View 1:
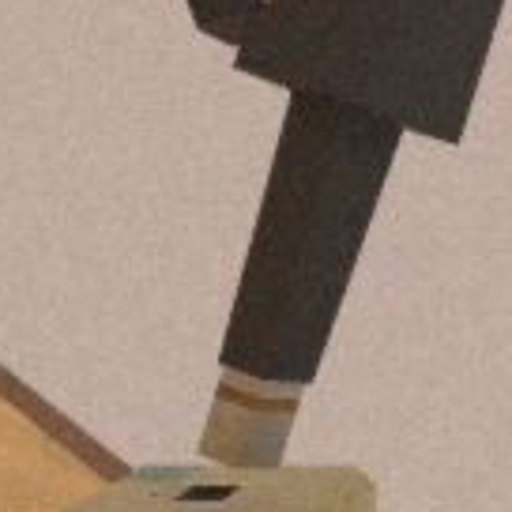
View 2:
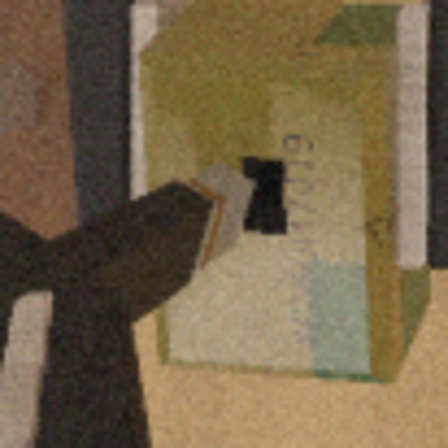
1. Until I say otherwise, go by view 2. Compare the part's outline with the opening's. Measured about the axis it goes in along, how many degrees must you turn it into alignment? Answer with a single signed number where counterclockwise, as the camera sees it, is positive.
+21 degrees
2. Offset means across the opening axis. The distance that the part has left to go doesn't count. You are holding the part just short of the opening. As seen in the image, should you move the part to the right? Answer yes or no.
Yes
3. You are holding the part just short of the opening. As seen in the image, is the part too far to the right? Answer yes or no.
No
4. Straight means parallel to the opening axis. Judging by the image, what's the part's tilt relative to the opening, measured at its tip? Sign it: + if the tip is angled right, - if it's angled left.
18°
